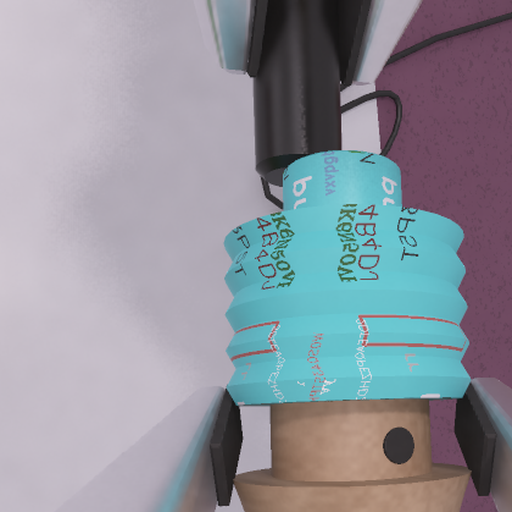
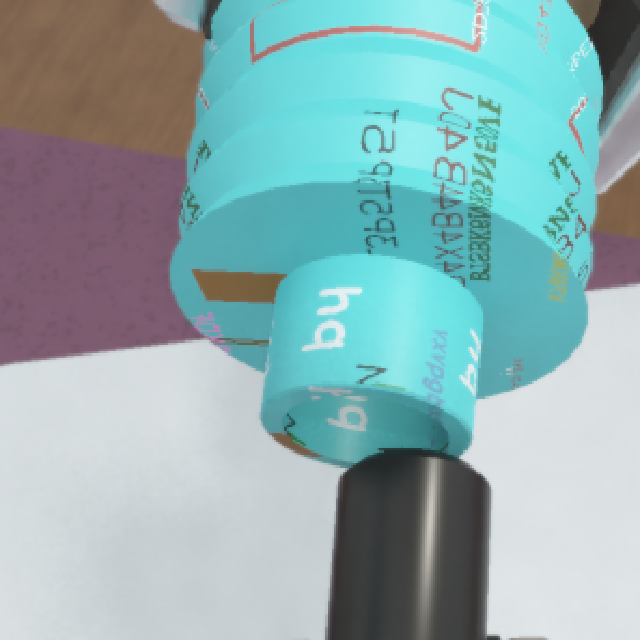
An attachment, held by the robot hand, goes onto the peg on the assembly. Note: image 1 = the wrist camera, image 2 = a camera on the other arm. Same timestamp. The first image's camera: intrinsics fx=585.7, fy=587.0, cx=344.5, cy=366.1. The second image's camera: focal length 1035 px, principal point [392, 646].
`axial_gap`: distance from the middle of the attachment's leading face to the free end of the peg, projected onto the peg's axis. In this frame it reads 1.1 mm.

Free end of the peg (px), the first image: [299, 178]
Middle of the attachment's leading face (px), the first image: [341, 175]
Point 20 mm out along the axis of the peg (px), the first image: [302, 280]
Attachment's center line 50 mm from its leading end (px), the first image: [350, 443]
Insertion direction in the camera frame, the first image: [-0.03, -1.00, -0.01]
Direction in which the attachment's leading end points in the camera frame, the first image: [-0.03, -1.00, 0.08]
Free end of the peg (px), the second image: [415, 476]
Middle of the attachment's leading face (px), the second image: [365, 433]
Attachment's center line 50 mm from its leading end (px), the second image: [411, 21]
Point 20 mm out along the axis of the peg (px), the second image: [425, 318]
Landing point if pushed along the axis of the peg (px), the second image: [365, 442]
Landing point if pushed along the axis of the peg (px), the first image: [341, 170]

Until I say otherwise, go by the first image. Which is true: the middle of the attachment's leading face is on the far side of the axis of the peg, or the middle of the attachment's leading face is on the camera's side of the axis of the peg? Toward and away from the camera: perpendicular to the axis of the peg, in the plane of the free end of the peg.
Camera's side

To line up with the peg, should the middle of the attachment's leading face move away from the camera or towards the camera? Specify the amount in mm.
Away, 4.3 mm

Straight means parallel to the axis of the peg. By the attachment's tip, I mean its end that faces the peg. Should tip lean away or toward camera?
toward

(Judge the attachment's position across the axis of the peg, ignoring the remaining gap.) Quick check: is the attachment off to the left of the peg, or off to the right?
It's off to the right.
